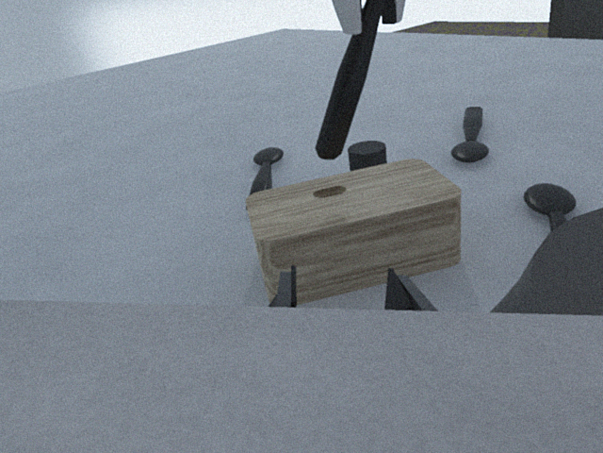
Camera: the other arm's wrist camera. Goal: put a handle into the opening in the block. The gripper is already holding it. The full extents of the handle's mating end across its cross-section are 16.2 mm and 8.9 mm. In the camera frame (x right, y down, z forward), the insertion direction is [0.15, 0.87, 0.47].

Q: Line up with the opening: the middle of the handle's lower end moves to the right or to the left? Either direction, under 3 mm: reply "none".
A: none
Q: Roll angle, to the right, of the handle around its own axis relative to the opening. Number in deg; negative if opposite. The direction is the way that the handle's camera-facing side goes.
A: 24.6
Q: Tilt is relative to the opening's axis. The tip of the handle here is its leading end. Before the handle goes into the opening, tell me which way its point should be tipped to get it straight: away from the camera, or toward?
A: Away
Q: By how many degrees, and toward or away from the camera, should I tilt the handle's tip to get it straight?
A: 1.9 degrees, away from the camera.
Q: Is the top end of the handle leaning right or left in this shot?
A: Right.
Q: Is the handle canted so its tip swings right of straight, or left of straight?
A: Left
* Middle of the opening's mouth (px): [329, 191]
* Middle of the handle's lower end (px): [326, 157]
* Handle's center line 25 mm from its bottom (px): [340, 110]
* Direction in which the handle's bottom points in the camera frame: [-0.27, 0.86, 0.43]
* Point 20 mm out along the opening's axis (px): [325, 157]
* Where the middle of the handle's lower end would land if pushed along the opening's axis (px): [330, 193]
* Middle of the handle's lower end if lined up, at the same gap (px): [325, 156]
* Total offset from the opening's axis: 2.4 mm
